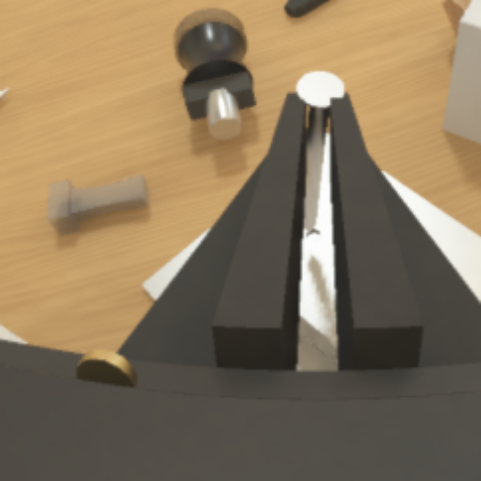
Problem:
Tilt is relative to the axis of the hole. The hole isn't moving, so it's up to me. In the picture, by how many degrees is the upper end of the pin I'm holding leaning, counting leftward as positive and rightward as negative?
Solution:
-6°
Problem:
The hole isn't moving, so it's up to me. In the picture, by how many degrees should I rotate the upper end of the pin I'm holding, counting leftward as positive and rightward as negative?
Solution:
6°
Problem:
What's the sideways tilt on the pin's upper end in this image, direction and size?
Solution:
Right, 6°
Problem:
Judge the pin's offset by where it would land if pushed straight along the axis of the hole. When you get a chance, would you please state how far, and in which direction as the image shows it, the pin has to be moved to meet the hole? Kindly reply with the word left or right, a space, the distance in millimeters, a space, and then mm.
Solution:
right 1.8 mm
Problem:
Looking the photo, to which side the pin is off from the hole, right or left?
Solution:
Left
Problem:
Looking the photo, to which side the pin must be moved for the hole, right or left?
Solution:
Right
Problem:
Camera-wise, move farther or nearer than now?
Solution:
Farther
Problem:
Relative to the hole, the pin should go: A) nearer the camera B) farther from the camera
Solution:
B
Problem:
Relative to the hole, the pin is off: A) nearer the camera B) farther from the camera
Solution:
A
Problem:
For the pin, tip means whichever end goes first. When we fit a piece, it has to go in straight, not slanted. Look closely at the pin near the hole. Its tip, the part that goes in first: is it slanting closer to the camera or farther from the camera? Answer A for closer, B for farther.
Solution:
B
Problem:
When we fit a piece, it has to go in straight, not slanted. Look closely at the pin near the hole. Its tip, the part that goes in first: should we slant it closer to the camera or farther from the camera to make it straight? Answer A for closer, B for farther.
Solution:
A
